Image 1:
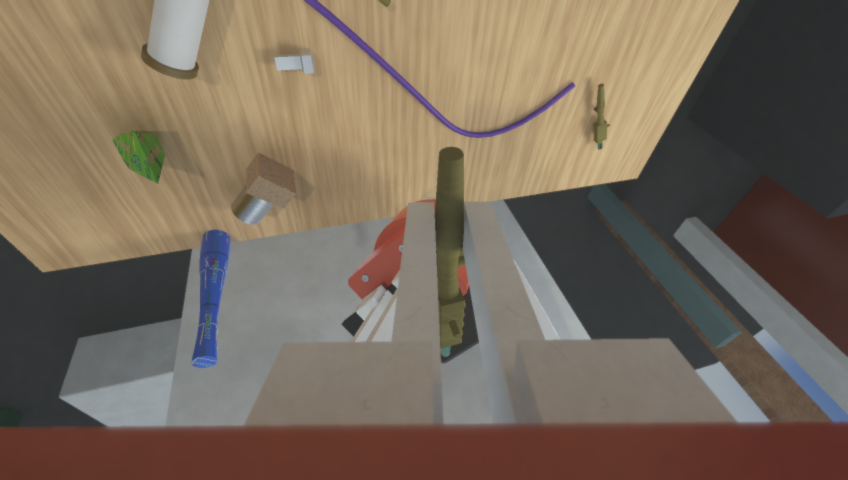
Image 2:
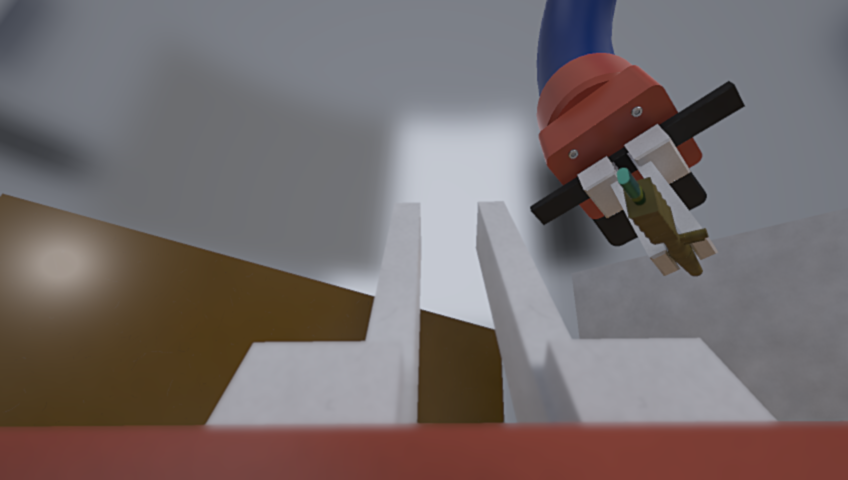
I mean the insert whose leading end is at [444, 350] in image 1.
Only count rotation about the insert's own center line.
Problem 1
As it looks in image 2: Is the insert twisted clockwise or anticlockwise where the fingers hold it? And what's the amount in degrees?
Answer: 16.0° clockwise

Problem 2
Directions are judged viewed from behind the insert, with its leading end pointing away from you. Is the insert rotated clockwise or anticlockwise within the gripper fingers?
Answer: anticlockwise

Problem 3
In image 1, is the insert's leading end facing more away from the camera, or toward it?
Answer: away

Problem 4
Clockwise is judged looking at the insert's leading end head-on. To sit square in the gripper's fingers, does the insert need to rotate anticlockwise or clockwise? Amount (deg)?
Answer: 16.0° anticlockwise
